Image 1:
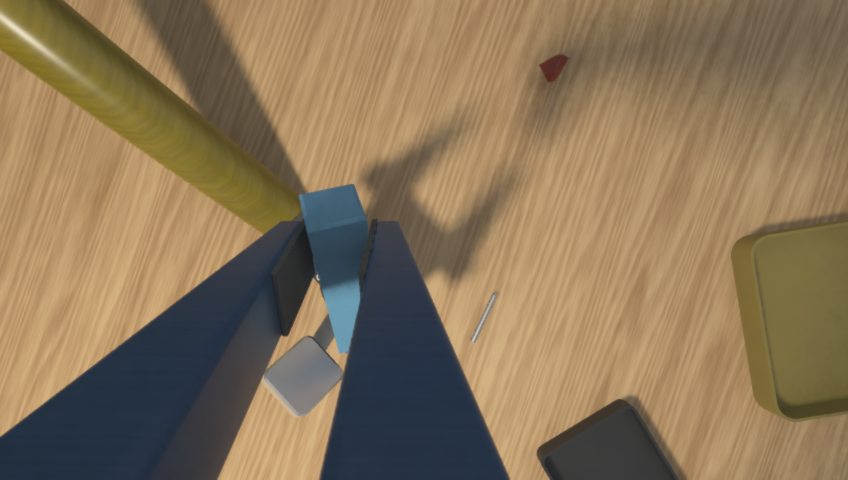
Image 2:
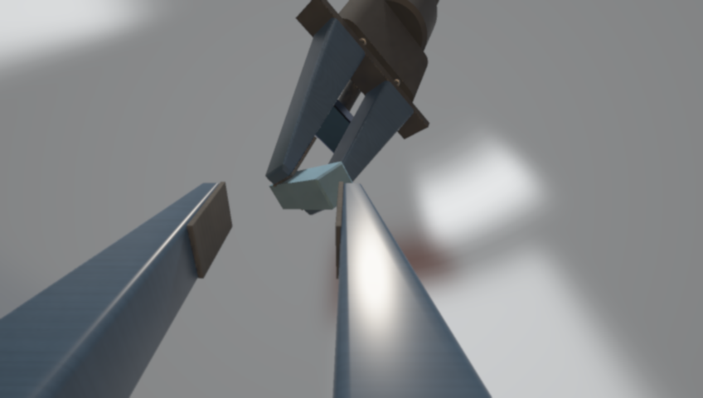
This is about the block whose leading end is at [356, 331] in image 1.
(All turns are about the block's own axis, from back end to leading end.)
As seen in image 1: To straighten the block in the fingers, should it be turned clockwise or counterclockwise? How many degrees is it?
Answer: Clockwise, 19°

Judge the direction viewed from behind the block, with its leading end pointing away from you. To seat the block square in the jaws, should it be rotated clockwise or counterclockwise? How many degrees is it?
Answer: Clockwise, 19°

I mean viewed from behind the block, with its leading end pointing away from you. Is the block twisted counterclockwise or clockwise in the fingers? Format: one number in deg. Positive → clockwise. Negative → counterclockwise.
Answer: -19
